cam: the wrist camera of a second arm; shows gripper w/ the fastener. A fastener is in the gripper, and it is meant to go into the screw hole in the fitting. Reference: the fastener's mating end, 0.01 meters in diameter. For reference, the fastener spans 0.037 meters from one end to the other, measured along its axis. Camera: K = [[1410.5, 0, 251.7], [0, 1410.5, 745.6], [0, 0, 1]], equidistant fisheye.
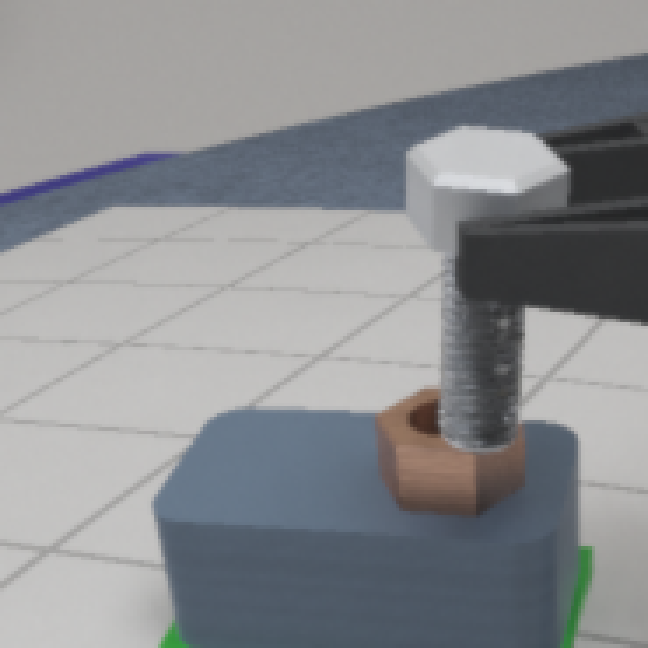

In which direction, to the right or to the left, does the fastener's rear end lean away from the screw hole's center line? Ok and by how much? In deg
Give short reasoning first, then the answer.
Tip at (479, 432)
30 mm back along its center line: (486, 212)
If it were straight, that would be at (464, 202)
The difference has a component of 20.0 px to the right
At about 8.94 px/mm, that's 20.0 / 8.94 = 2.2 mm
Its rear end leans asin(2.2 / 30) = 4° that way, so its tip points to the left
So: 4 degrees right

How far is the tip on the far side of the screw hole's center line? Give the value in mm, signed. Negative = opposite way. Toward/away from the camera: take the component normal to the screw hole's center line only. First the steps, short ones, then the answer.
Tip at (479, 432), screw hole at (448, 417)
Gap along the axis ≈ 4.7 mm
Pushed straight in, it lands at (481, 464)
Its miss has a component of 49.1 px nearer to the camera
Scale that way ≈ 3.77 px/mm
Offset = 49.1 / 3.77 = 13.0 mm
So: -13.0

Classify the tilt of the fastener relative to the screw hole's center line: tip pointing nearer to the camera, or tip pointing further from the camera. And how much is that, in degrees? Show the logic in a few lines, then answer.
Tip at (479, 432)
30 mm back along its center line: (486, 212)
If it were straight, that would be at (464, 202)
The difference has a component of 8.9 px nearer to the camera
At about 2.98 px/mm, that's 8.9 / 2.98 = 3.0 mm
Its rear end leans asin(3.0 / 30) = 6° that way, so its tip points further from the camera
So: 6 degrees further
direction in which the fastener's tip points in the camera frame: [0.07, 0.68, 0.73]
